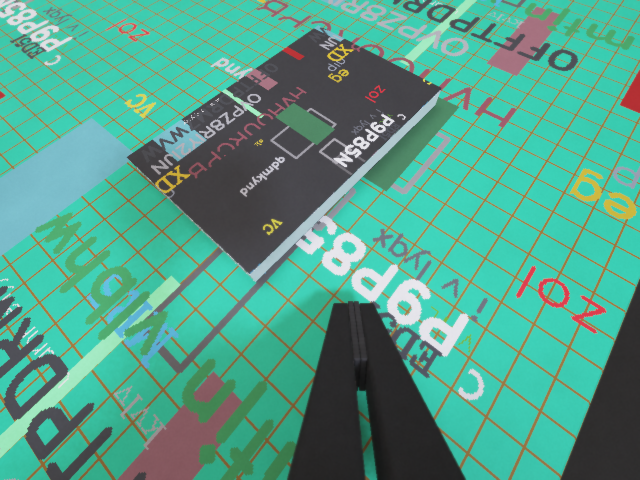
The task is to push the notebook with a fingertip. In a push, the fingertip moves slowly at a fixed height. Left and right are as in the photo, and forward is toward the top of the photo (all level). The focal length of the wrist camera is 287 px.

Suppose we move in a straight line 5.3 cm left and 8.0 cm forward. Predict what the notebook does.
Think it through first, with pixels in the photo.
The push goes from (352, 315) to (247, 164).
In the photo, it goes mostly up.
The center of mass is at (292, 129).
The push's line passes left of the center of mass.
Pushing up, left of the center of mass, turns it clockwise.
Answer: It slides, and turns clockwise by about 25° (seen from above).
